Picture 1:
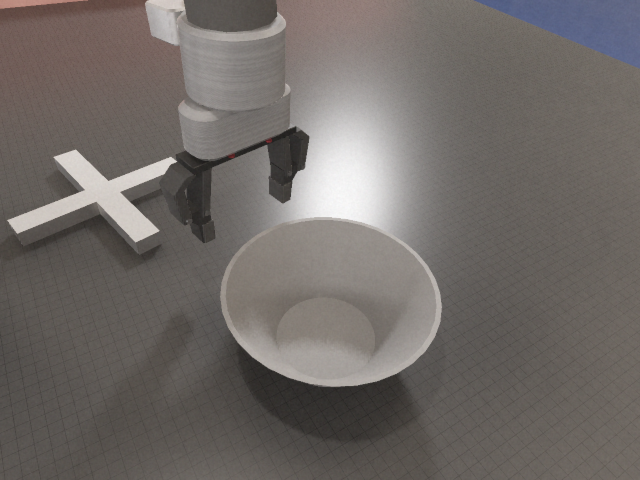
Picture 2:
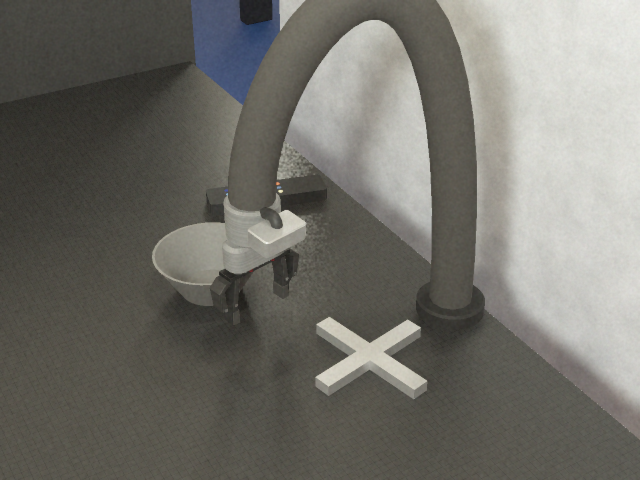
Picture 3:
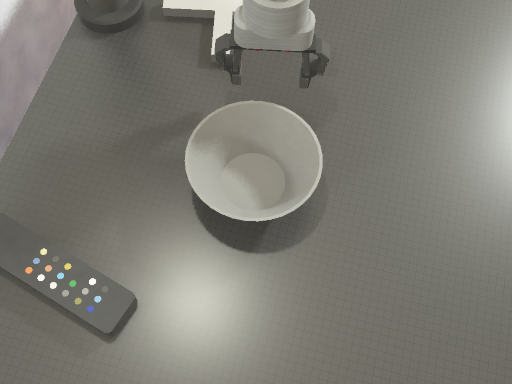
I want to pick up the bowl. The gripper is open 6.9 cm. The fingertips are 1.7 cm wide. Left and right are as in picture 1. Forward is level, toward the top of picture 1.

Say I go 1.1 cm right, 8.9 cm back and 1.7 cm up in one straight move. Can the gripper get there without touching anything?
No.
